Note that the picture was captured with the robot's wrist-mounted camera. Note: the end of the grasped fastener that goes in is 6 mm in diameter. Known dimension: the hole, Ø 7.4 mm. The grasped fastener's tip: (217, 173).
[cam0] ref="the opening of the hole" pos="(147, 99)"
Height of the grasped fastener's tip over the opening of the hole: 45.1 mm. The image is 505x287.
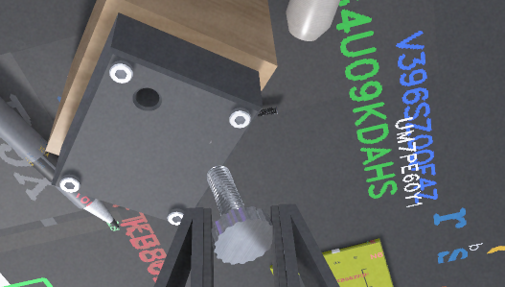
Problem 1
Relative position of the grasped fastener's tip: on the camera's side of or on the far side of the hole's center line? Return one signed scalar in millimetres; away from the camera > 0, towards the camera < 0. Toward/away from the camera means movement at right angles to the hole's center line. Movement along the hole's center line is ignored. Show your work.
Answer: Leading end at (217, 173), hole at (147, 99)
Gap along the axis ≈ 45.1 mm
Pushed straight in, it lands at (216, 72)
Its miss has a component of 31.6 px towards the camera
Scale that way ≈ 2.7 px/mm
Offset = 31.6 / 2.7 = 11.7 mm
Final answer: -11.7
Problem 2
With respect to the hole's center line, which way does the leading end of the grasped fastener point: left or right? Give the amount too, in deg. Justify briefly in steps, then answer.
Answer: Leading end at (217, 173)
20 mm back along its center line: (240, 230)
If it were straight, that would be at (218, 234)
The difference has a component of 21.8 px right
At about 4.43 px/mm, that's 21.8 / 4.43 = 4.9 mm
Its back end leans asin(4.9 / 20) = 14° that way, so its leading end points left
Final answer: left, 14°
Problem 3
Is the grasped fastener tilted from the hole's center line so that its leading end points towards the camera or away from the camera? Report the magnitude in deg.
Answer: away, 2°
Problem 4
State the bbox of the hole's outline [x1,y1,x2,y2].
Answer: [135, 89, 159, 108]
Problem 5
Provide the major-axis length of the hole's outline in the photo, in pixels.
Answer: 24 px
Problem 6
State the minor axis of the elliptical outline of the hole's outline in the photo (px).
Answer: 19 px
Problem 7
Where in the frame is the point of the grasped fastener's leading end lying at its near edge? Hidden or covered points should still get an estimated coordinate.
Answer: (218, 164)
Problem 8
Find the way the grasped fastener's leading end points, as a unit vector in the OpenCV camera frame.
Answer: [-0.30, -0.63, 0.72]
